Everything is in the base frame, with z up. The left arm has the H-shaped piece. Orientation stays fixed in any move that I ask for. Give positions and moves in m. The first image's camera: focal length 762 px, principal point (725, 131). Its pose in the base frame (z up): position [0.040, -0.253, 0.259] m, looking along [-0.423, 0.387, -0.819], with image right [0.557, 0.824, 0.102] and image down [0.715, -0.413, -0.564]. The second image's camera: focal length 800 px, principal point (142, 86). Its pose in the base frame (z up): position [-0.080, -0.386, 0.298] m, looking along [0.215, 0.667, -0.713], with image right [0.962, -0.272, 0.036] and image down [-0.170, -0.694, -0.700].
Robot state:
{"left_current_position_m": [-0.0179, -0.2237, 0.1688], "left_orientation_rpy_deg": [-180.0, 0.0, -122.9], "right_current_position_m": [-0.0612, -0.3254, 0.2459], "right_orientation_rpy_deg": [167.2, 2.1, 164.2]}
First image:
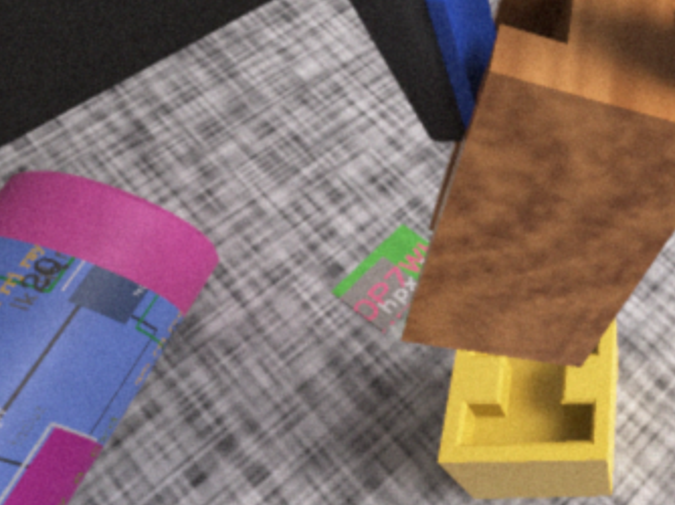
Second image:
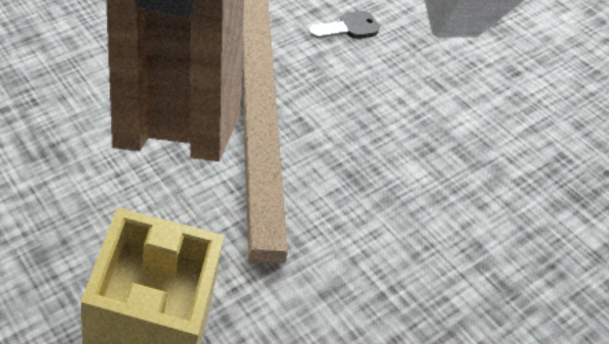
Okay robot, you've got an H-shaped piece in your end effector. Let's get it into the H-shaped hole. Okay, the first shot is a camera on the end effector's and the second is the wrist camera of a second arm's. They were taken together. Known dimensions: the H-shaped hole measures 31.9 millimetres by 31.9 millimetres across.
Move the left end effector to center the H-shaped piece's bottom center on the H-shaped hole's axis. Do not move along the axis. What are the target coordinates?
[-0.0219, -0.2246, 0.1688]
